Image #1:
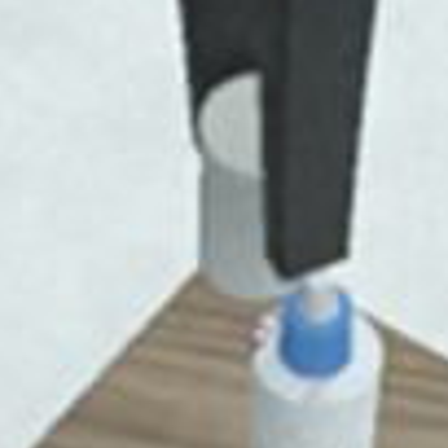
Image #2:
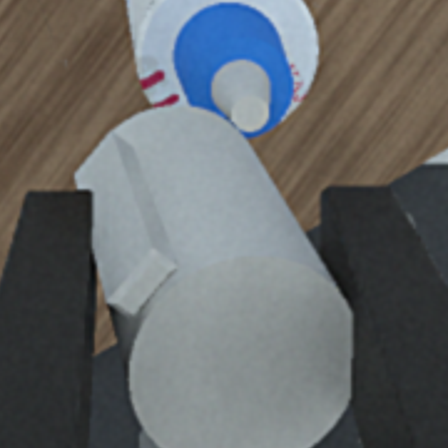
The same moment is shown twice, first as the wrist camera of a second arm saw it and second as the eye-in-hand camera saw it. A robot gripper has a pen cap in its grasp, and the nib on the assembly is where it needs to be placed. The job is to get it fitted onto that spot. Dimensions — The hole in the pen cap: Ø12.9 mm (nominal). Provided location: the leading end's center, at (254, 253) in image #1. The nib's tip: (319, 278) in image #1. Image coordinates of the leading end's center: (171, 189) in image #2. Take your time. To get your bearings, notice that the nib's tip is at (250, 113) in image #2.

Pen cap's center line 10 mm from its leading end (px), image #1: (257, 213)

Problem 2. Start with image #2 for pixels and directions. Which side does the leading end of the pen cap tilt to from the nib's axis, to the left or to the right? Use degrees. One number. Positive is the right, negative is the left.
-5.5

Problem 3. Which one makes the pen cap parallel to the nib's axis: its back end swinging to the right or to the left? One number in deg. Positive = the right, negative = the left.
-5.5
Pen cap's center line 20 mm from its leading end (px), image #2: (216, 295)
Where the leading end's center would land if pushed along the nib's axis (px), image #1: (254, 257)
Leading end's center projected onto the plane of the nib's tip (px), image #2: (170, 185)

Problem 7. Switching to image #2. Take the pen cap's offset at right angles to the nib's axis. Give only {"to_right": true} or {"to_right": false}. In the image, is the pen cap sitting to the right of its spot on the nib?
{"to_right": false}

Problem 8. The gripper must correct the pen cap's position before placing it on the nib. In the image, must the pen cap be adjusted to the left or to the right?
To the right
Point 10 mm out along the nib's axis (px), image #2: (265, 155)

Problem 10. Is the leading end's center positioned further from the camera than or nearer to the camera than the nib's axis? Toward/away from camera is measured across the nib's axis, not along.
Further

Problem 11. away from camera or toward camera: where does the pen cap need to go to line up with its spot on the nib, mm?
toward camera, 4.8 mm

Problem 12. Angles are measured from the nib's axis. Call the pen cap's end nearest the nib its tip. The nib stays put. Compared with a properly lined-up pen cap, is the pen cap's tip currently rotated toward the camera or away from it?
The tip is rotated 1.5° toward the camera.
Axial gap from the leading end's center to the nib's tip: 1.0 mm
